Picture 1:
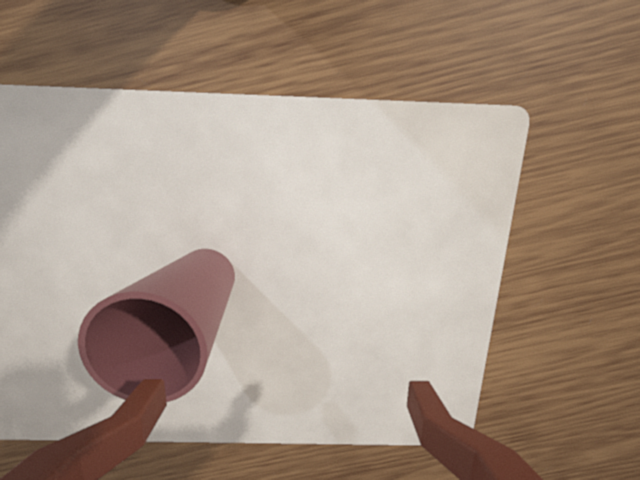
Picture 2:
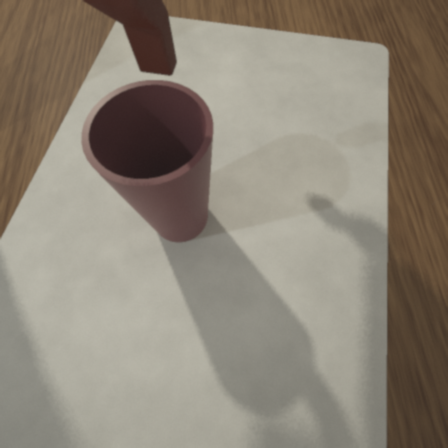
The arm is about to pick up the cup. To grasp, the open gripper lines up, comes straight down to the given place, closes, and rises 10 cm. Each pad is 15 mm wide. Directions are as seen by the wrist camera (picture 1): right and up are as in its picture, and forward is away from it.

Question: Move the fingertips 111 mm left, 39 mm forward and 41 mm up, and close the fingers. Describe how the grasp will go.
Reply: A finger hits the cup on the way in.

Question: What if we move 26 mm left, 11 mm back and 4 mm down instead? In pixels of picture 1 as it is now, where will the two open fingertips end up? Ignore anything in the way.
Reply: [90, 415] and [351, 416]

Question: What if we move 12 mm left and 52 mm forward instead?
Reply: [184, 354] and [364, 355]

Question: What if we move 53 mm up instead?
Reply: [165, 273] and [407, 276]

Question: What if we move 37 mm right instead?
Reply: [249, 393] and [490, 394]

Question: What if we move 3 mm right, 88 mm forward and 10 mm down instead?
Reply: [226, 351] and [379, 352]

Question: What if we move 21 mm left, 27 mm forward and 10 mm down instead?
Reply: [148, 389] and [354, 390]

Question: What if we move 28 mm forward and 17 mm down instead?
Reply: [190, 402] and [393, 402]

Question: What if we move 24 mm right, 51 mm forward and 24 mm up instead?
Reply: [246, 313] and [426, 314]
